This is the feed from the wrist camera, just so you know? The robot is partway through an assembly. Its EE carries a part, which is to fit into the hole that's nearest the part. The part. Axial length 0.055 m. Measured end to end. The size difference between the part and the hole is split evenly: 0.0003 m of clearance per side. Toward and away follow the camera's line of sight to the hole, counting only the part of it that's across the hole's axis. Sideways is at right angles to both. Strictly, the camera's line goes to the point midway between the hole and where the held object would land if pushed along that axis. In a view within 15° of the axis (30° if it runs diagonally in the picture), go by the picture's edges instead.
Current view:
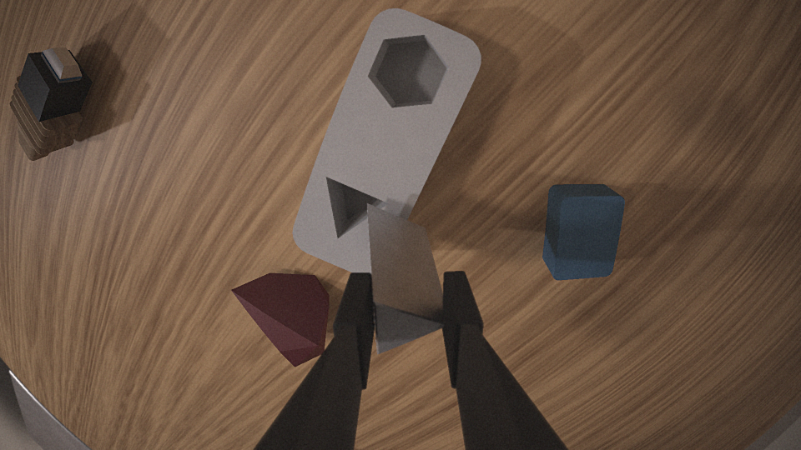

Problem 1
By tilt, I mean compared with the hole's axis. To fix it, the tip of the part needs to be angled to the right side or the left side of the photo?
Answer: It needs to be angled to the right side.

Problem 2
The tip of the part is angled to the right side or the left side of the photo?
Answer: It is angled to the left side.

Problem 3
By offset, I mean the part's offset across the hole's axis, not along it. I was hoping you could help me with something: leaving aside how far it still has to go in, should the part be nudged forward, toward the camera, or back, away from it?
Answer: forward

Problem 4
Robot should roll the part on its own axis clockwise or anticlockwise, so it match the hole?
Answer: anticlockwise

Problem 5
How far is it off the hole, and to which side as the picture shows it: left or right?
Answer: 18.7 mm to the right

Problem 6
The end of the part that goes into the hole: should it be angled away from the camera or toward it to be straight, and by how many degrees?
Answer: Away from the camera, 9°
